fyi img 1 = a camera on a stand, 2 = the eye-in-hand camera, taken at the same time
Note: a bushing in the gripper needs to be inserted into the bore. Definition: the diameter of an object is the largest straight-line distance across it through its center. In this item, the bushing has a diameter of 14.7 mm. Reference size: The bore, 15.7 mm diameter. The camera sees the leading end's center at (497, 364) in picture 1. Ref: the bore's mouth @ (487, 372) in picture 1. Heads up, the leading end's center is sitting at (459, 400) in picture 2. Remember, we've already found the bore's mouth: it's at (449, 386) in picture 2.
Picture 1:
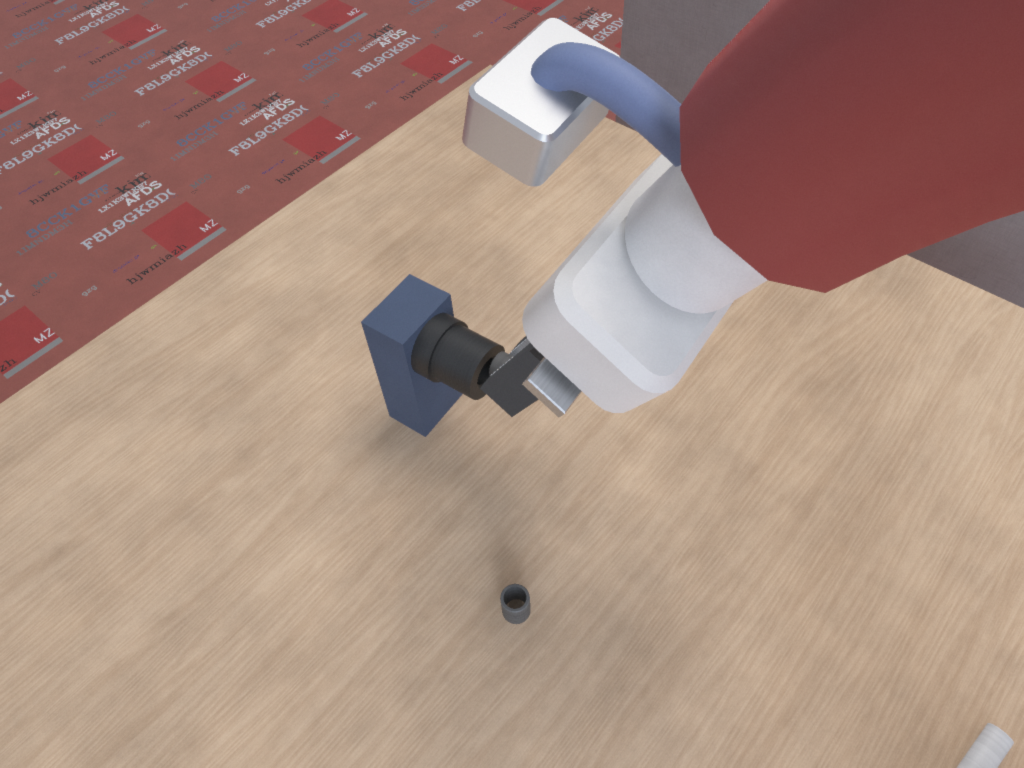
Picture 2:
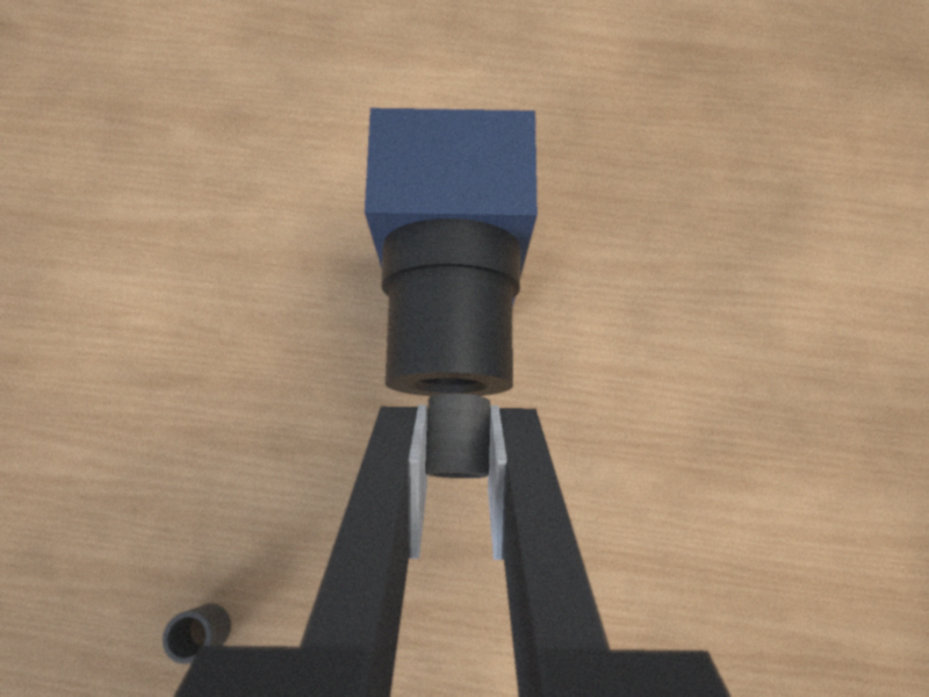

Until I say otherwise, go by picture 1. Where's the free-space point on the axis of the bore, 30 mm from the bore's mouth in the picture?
(536, 398)
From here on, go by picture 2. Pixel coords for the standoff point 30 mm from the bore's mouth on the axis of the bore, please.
(447, 510)
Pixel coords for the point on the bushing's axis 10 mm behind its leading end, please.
(457, 443)
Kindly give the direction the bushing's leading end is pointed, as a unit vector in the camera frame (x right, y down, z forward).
[0.03, -0.96, 0.29]
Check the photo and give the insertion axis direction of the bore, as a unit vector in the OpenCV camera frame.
[0.01, -0.97, 0.25]
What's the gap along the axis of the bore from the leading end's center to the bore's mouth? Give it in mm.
5 mm
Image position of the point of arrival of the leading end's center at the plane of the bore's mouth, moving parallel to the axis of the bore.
(459, 379)
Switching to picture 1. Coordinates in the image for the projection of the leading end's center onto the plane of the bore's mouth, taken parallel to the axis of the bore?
(489, 360)
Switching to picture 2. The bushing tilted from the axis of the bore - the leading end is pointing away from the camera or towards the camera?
away
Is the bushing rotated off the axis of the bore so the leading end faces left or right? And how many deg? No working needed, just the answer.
1 degree right
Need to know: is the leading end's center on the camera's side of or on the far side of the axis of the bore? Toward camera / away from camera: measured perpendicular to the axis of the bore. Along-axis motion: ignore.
camera's side
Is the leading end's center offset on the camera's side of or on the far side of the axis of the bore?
camera's side
